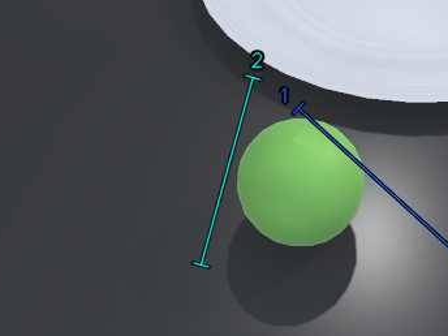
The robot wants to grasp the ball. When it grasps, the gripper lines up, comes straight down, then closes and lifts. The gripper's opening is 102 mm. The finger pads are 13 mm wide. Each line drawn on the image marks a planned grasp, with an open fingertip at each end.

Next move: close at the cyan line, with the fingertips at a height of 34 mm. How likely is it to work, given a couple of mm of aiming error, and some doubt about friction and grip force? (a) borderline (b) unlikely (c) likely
b
